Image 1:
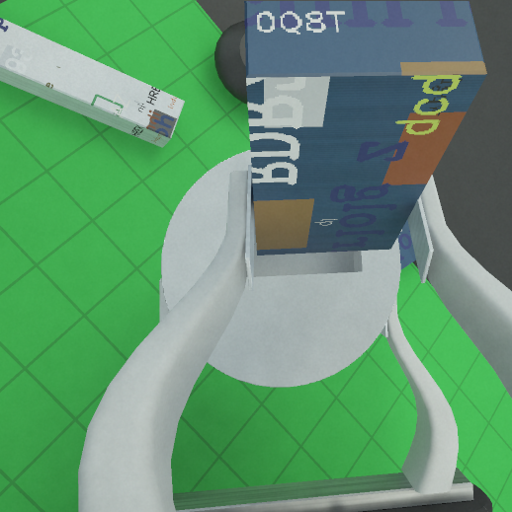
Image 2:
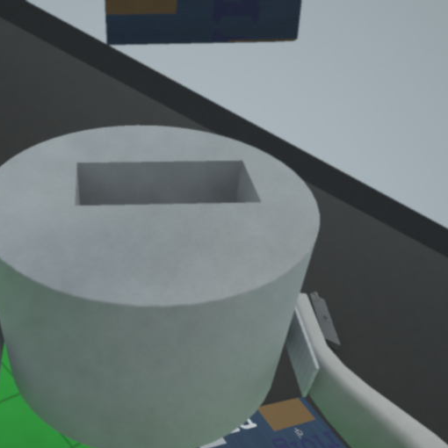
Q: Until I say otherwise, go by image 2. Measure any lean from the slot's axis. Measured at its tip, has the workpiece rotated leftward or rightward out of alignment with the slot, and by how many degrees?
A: Rightward, 3°

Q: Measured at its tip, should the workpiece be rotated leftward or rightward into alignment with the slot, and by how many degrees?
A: Leftward, 3°

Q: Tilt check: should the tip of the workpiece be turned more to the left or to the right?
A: left

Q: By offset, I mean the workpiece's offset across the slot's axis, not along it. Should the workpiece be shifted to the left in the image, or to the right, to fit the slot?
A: It should be shifted to the left.

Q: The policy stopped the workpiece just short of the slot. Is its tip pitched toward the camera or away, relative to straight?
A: Its tip is pitched toward the camera.

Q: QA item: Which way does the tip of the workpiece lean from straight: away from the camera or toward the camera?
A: The tip leans 16° toward the camera.

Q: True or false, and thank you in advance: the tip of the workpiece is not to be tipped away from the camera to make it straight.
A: False

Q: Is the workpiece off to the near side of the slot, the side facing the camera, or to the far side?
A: far
